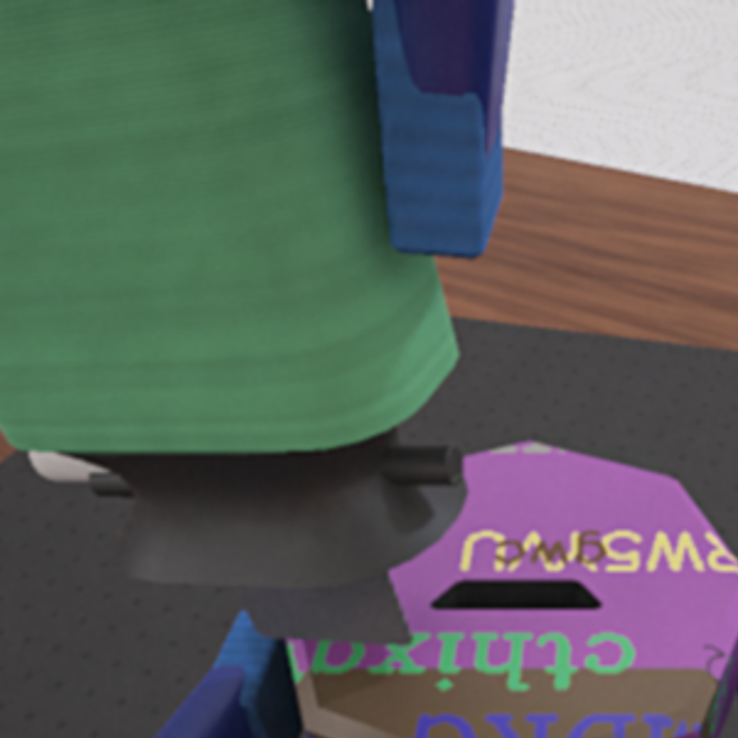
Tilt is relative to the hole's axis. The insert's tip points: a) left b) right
b
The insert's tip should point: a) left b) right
a
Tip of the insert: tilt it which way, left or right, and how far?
5° to the left
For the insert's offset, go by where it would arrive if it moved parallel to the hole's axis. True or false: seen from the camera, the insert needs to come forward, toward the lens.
False
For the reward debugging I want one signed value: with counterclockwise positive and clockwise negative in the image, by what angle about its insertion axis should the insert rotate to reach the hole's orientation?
12°
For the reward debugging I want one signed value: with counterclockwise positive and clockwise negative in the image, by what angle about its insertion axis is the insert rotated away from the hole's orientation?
-12°
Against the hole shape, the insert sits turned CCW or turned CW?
CW
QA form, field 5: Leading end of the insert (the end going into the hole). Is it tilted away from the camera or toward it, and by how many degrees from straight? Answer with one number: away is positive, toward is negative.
-9°
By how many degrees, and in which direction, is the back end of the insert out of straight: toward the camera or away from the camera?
9°, away from the camera
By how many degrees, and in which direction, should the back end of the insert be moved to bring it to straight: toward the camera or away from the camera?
9°, toward the camera
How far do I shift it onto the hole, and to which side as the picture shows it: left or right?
20 mm to the right
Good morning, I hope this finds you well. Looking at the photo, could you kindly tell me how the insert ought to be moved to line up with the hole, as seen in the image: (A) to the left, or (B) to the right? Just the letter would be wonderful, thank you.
B
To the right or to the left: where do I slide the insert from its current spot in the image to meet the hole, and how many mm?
To the right, 20 mm
